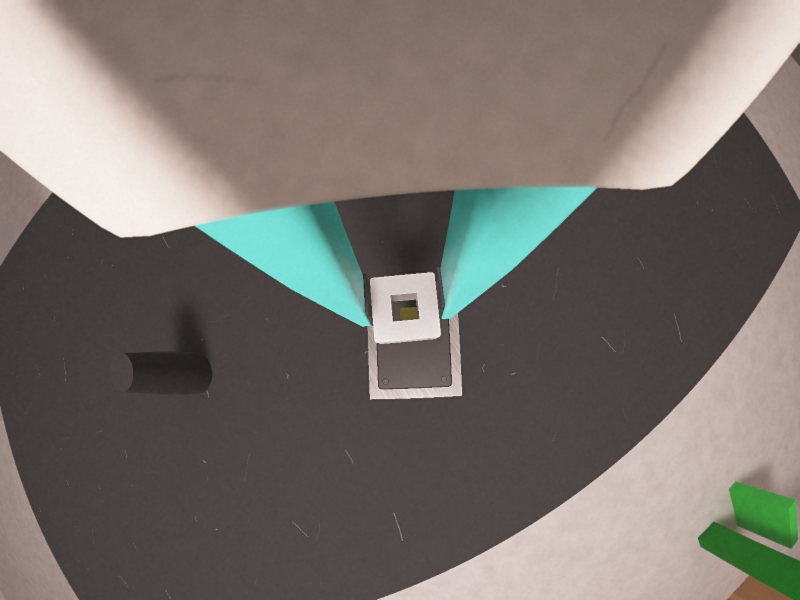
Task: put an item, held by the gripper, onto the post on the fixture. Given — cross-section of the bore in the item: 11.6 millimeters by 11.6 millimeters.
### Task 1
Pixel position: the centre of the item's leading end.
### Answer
(405, 312)
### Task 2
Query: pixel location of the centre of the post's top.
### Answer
(409, 316)
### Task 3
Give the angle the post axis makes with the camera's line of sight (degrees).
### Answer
8°
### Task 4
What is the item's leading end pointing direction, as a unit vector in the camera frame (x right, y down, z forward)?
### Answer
[0.03, 0.15, 0.99]
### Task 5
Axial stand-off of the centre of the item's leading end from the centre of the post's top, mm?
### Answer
Hard to tell from nearly end-on: probably 0 to 13 mm. A side view would help.
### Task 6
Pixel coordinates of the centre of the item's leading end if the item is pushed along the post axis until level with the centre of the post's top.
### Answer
(406, 314)
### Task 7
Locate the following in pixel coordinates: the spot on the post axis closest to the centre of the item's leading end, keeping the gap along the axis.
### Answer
(409, 314)
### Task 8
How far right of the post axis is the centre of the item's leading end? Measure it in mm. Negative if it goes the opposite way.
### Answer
-2
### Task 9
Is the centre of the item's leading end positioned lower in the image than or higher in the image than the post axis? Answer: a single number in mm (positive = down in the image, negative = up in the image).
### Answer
-1
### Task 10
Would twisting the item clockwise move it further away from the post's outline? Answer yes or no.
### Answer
No
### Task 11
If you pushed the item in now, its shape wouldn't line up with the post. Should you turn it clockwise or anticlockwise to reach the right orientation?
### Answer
Turn it clockwise.
